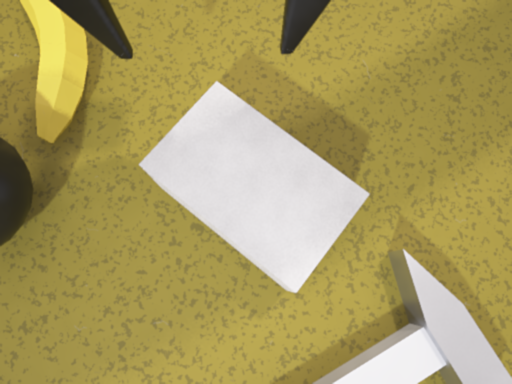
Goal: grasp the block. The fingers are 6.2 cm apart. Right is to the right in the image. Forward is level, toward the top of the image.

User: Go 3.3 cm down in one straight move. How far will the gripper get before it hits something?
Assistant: All the way
